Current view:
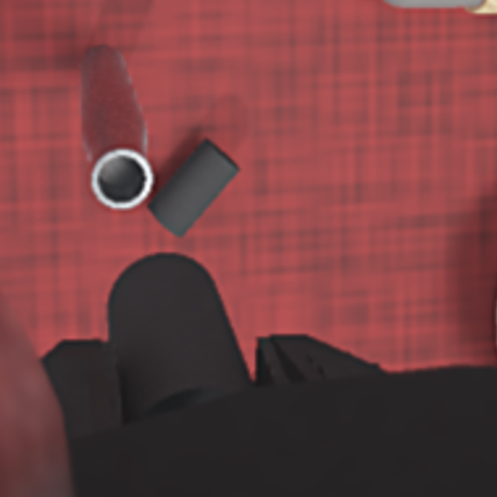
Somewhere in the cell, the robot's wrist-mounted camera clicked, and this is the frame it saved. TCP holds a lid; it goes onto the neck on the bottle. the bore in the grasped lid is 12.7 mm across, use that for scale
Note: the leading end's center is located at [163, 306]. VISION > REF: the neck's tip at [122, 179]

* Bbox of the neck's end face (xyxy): [91, 150, 152, 209]
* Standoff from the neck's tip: 36 mm
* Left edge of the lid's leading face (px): [107, 320]
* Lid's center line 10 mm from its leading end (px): [173, 349]
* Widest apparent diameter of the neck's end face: 61 px
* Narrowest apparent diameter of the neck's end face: 58 px
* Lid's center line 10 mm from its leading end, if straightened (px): [173, 349]
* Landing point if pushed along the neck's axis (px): [140, 203]

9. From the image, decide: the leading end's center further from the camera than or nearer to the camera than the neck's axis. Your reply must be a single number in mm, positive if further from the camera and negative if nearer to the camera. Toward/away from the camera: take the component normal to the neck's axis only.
+5

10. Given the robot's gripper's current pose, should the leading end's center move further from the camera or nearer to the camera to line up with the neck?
Nearer
